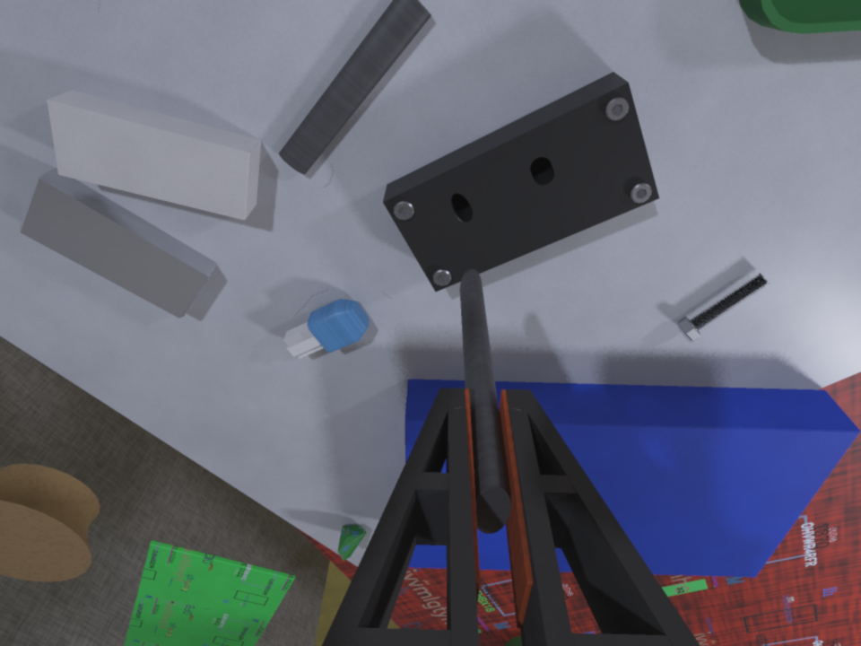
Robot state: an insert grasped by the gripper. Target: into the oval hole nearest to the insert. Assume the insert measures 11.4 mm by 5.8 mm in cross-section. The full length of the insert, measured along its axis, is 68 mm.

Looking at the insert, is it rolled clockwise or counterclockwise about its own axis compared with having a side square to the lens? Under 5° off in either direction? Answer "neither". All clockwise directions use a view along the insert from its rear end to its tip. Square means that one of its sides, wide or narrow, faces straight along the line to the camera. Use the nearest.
Clockwise
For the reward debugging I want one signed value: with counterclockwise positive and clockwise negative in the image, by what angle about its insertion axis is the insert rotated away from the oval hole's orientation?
-28°
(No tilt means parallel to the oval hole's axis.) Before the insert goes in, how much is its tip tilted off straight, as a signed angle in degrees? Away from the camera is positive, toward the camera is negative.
+2°
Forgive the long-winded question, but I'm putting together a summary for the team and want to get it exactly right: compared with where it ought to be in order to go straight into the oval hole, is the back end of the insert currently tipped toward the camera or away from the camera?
Toward
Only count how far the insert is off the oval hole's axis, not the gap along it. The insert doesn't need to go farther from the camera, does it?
Yes, it does.
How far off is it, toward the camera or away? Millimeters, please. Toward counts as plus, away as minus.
+1.5 mm
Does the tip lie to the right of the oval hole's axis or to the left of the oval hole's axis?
Right
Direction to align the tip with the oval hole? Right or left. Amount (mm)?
0.9 mm left
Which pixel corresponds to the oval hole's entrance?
[461, 208]
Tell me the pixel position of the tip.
[470, 288]
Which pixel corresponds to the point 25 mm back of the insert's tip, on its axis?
[476, 344]
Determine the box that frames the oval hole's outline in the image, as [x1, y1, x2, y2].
[451, 193, 472, 222]
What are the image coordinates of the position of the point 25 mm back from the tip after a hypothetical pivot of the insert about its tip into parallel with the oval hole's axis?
[475, 348]
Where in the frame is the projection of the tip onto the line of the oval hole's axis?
[467, 293]
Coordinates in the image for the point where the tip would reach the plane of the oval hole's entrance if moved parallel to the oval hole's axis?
[463, 204]
